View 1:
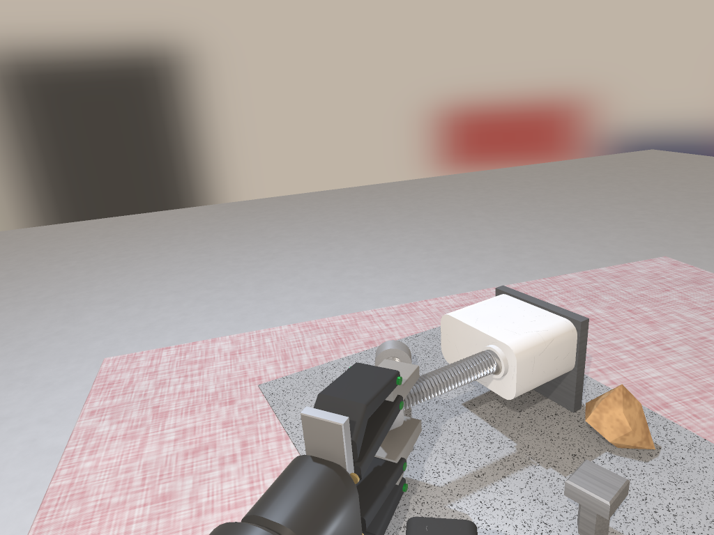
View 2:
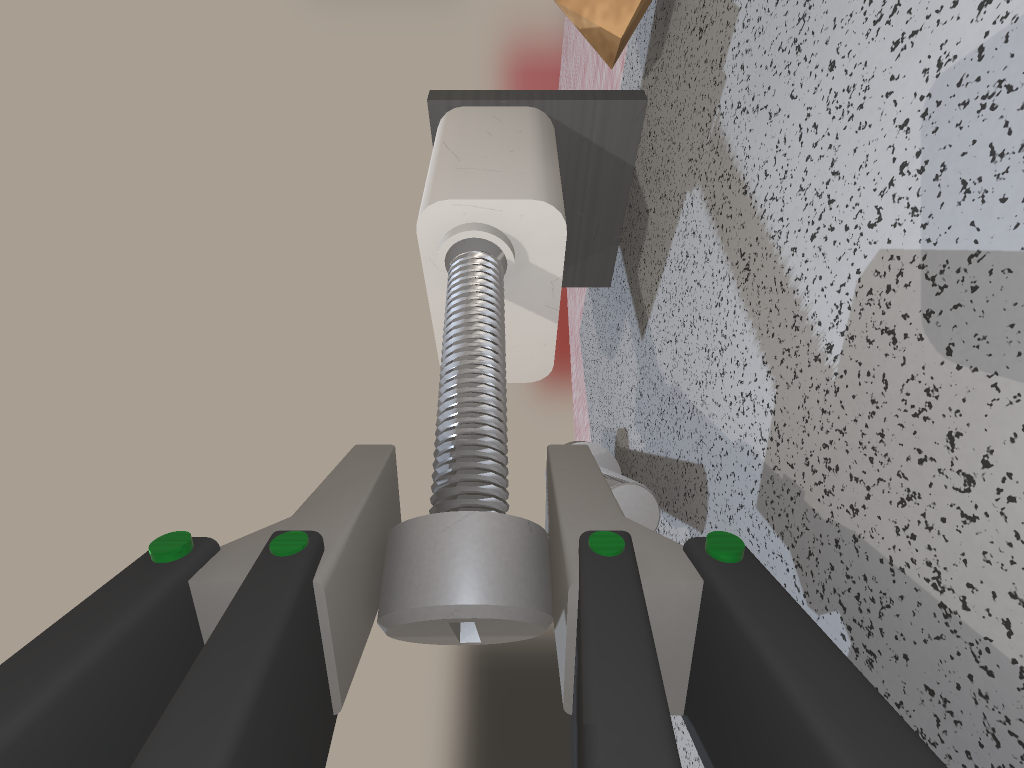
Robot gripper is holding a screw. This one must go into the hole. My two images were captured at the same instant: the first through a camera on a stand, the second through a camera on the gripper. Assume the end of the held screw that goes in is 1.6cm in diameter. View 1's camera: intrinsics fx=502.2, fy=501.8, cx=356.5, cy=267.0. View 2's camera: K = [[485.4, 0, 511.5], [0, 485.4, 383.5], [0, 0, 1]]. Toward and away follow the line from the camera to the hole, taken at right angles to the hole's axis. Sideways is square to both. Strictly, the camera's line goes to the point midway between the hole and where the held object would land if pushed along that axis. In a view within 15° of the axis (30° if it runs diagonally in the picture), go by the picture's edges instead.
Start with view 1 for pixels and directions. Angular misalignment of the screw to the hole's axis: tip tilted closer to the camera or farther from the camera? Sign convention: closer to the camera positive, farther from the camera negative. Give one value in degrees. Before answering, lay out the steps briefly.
If it were straight, the screw would be seen about 53° from end-on
It's seen about 56° from end-on
Its rear end leans 56 - 53 = 3° farther from the camera, so its tip points closer to the camera
So: +3
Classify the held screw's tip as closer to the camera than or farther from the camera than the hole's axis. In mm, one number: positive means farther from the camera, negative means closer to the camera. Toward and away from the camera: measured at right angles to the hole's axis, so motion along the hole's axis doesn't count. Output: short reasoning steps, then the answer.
View 1: tip at x=489, y=361, hole at x=492, y=362
View 2: tip at x=476, y=271, hole at x=476, y=264
Let g be the gap along the axis, d the offset away from view 1's camera, and s the offset downward in view 1
s ≈ -1.2 mm
In view 1 it looks 1.3 mm out along the axis: 0.79 g + 0.61 d = 1.3
In view 2 it looks 0.1 mm across the axis (right is positive): 0.73 d + 0.69 s = 0.1
Solving: g = 0.7 mm, d = 1.3 mm
So: +1.3
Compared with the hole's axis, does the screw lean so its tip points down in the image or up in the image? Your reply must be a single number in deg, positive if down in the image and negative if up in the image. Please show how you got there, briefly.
Tip at x=489, y=361
50 mm back along its center line: x=426, y=386
If it were straight, that would be at x=429, y=387
The difference has a component of 1.6 px up in the image
At about 1.67 px/mm, that's 1.6 / 1.67 = 1.0 mm
Its rear end leans asin(1.0 / 50) = 1° that way, so its tip points down in the image
So: +1
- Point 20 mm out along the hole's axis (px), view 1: x=469, y=372
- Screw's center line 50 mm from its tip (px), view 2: x=471, y=422
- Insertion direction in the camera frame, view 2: [0.00, -0.78, 0.63]
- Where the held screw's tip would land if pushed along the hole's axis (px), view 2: x=476, y=269
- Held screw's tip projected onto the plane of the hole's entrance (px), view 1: x=490, y=361
